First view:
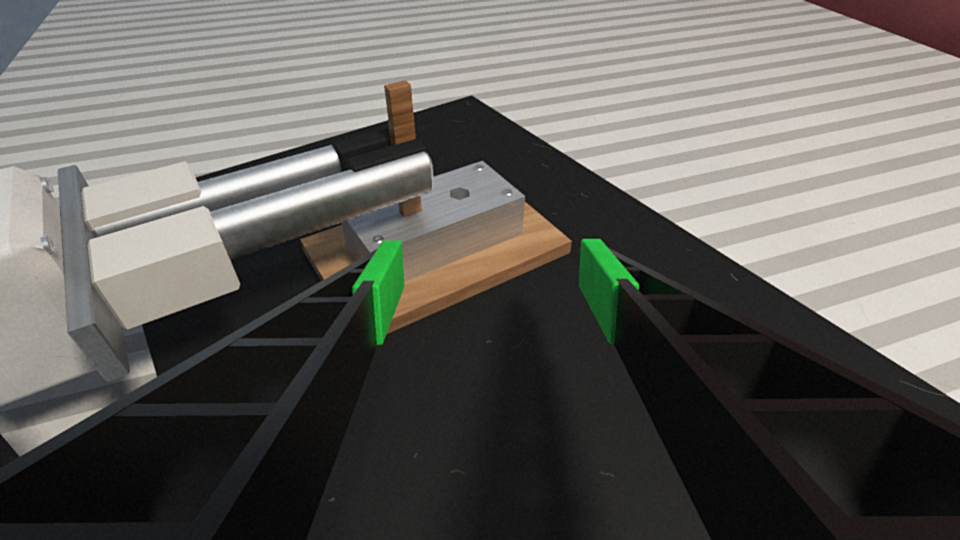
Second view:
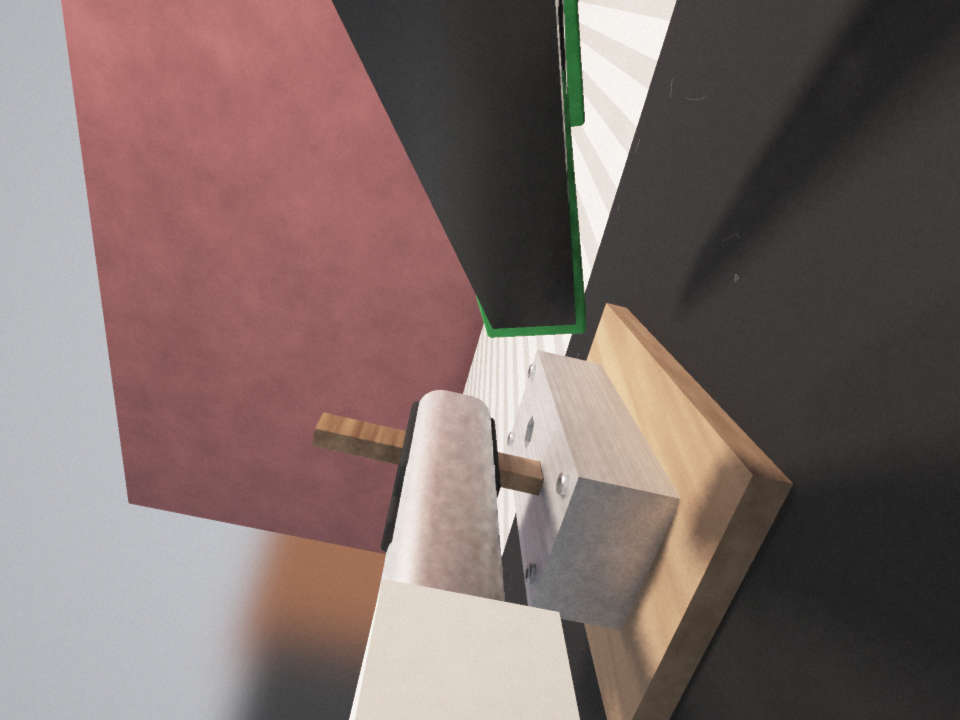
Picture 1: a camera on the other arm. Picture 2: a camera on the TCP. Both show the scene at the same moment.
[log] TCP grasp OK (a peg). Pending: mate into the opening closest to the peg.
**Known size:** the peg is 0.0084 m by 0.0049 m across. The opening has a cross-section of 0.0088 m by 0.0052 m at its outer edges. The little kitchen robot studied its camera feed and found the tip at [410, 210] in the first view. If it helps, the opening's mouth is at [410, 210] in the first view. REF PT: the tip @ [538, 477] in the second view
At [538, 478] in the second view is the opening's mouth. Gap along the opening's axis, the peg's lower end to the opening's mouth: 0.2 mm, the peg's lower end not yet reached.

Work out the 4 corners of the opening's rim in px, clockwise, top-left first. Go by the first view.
[398, 210], [416, 204], [422, 210], [403, 217]
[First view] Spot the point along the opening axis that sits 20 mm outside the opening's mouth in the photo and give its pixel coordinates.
[406, 169]
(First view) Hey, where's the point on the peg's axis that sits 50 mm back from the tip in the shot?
[398, 97]
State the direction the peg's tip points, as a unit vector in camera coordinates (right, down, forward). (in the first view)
[-0.01, 0.73, 0.68]
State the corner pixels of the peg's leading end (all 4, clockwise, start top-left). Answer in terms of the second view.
[539, 460], [543, 479], [537, 495], [533, 476]
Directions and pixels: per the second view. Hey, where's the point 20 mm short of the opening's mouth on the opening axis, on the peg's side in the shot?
[459, 461]
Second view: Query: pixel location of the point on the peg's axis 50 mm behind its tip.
[337, 433]
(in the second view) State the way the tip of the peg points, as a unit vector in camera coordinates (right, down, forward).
[0.97, 0.23, 0.09]
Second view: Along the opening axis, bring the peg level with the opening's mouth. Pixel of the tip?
[538, 478]
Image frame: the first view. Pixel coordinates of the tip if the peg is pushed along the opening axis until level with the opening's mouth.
[410, 210]
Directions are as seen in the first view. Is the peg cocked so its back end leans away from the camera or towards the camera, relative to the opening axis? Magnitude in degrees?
Towards, 0.5°
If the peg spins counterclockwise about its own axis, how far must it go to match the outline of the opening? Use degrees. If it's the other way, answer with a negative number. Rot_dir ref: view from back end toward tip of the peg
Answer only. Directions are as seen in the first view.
0.0
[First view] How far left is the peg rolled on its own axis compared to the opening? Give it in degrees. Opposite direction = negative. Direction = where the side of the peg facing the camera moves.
0.0
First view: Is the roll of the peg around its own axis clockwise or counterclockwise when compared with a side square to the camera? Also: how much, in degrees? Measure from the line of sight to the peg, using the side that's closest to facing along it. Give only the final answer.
Counterclockwise, 23.0°
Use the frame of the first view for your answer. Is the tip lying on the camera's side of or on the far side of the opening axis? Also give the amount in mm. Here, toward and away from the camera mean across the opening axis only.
0 mm
